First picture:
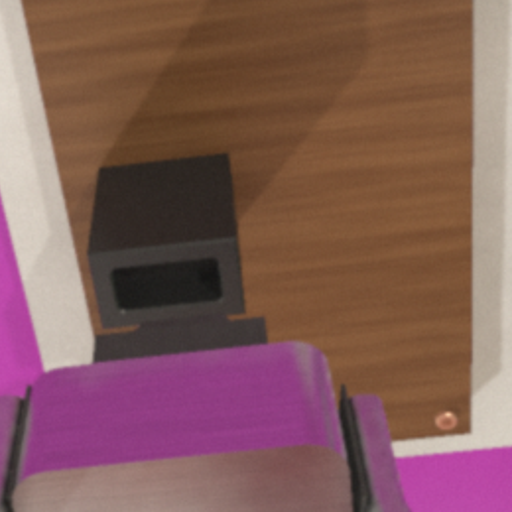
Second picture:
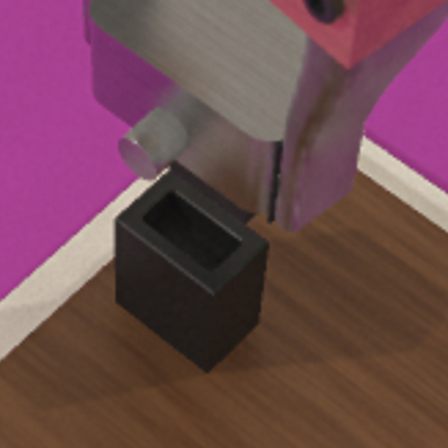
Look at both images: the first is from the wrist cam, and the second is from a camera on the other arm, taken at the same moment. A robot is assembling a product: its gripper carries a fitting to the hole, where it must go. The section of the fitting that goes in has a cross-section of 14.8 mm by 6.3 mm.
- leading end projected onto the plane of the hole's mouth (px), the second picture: (209, 232)
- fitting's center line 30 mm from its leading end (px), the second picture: (222, 65)

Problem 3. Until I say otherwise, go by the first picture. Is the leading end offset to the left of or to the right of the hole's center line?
right

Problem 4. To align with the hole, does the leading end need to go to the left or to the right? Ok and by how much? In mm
left, 3 mm

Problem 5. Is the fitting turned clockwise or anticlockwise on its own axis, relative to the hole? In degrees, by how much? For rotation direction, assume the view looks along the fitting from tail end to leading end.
0°

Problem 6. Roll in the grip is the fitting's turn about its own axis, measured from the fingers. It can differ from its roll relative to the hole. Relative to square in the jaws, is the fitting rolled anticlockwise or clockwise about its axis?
anticlockwise

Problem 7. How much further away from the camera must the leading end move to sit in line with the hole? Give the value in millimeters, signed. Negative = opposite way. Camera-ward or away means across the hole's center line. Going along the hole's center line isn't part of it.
2
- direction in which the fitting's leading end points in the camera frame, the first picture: [-0.02, -0.48, 0.87]
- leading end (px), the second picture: (213, 185)
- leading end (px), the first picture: (184, 330)
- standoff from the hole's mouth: 14 mm
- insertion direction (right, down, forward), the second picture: [-0.02, 0.47, 0.88]
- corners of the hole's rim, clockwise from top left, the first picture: (110, 270), (217, 258), (223, 301), (119, 312)
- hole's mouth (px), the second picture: (191, 229)
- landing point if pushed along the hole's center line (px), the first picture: (184, 275)
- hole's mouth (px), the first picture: (167, 286)
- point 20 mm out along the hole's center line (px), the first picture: (166, 369)
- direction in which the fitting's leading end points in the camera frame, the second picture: [-0.02, 0.46, 0.89]

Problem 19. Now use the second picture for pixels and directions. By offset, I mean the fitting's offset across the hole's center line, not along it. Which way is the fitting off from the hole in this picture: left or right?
right

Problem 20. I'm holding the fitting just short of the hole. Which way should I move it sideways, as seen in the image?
Left.
